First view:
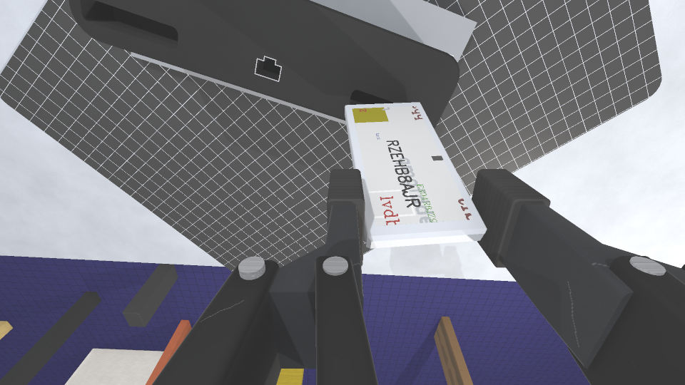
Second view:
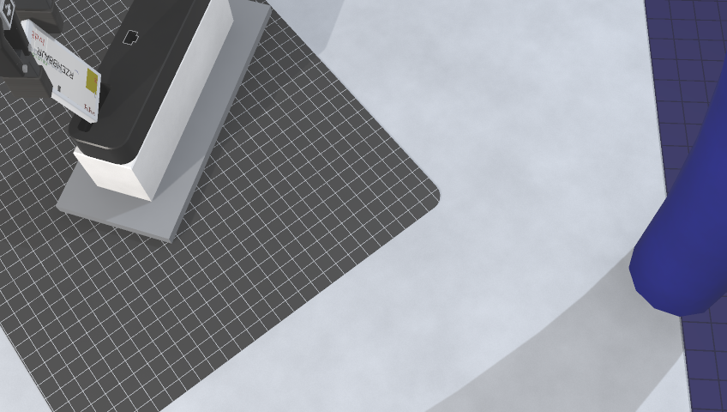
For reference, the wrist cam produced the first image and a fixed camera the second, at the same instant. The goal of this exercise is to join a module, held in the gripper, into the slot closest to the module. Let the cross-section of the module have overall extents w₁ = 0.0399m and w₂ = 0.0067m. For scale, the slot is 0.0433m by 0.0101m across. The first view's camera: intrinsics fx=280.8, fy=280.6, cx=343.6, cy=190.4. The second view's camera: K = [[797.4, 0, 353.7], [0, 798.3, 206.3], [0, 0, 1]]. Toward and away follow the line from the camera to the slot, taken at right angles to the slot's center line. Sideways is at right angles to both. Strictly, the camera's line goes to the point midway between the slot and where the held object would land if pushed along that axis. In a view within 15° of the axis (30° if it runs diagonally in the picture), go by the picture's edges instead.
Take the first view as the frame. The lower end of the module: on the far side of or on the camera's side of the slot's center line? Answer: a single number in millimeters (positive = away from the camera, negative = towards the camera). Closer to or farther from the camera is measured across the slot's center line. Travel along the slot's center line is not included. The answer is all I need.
-4
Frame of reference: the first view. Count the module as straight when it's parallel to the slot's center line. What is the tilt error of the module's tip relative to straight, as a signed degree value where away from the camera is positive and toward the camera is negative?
-17°
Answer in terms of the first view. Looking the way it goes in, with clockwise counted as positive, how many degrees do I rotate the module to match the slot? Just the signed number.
+18
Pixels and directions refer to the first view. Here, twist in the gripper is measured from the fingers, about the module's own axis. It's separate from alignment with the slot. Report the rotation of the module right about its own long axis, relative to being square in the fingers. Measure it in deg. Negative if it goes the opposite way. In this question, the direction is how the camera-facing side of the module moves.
0
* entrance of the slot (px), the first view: (387,110)
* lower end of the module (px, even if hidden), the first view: (382,108)
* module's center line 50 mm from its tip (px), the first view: (403,172)
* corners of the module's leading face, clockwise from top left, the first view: (346,105), (417,102), (416,110), (346,113)
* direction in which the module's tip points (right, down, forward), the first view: [-0.09, -0.73, 0.68]
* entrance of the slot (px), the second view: (94,107)
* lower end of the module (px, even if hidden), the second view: (96,99)
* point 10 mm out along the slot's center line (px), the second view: (90,100)
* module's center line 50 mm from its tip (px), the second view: (53,68)
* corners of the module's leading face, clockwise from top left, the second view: (95,77), (100,76), (97,121), (91,122)
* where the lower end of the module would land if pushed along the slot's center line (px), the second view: (98,102)
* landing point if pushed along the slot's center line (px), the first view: (380,105)
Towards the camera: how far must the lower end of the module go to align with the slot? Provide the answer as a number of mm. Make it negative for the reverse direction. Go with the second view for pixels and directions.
2
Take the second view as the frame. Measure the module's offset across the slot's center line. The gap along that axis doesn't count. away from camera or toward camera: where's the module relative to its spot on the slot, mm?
away from camera, 2 mm
